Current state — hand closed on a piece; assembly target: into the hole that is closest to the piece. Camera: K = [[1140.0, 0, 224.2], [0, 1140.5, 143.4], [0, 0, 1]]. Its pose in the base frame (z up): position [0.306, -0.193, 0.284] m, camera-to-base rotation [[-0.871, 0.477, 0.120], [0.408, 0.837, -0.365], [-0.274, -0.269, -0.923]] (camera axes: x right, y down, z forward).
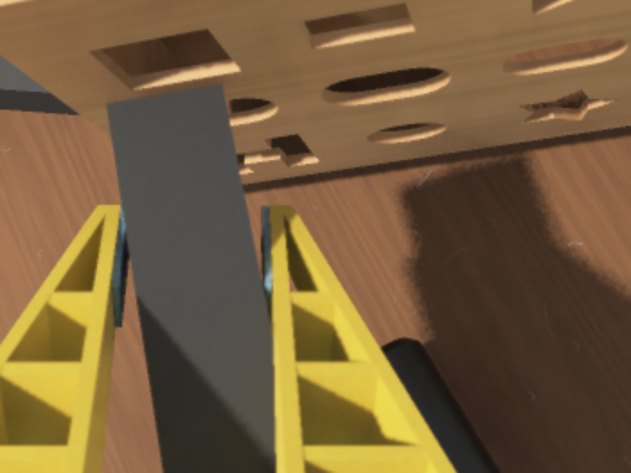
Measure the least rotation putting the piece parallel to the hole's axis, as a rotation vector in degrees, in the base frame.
[-4, 2, -7]
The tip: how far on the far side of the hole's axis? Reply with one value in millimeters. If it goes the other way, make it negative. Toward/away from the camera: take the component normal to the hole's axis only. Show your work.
Tip at (168, 118), hole at (167, 61)
Gap along the axis ≈ 6.9 mm
Pushed straight in, it lands at (165, 76)
Its miss has a component of 15.1 px further from the camera
Scale that way ≈ 2.39 px/mm
Offset = 15.1 / 2.39 = 6.3 mm
Final answer: +6.3
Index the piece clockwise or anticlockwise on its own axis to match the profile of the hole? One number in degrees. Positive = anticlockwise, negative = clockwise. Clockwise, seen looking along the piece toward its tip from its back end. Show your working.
Across its tip, its midline runs from (112, 128) to (223, 109)
Matched to the hole, that would run from (116, 134) to (220, 102)
So it's rolled about 16° clockwise
Final answer: +16
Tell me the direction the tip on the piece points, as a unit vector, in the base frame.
[-0.23, -0.97, -0.08]
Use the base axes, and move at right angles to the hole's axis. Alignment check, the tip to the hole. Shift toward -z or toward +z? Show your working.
Move to the right ≈ 0.5 mm, along [-0.89, 0.33, -0.30]
Move further from the camera ≈ -6.3 mm, along [0.28, -0.10, -0.95]
z: 0.5 × -0.3 + -6.3 × -0.95 = 5.8 mm
Final answer: +z
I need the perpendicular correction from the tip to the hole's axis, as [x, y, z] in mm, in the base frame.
[-2.2, 0.8, 5.9]
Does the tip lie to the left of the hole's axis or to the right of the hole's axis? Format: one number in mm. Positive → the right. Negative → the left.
-0.5
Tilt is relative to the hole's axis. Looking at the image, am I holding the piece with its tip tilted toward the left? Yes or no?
Yes
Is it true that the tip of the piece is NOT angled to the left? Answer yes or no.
no
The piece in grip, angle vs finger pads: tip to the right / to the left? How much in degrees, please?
10° left
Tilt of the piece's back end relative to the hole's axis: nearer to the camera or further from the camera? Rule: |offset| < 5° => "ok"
nearer
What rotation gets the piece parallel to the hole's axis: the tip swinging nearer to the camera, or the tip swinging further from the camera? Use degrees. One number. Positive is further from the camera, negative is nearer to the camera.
-6
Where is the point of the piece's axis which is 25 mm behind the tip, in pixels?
(195, 271)
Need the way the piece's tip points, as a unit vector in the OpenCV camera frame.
[-0.18, -0.90, 0.40]
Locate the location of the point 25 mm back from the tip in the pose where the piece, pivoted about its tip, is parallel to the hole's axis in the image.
(178, 278)
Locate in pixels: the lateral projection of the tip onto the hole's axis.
(170, 104)
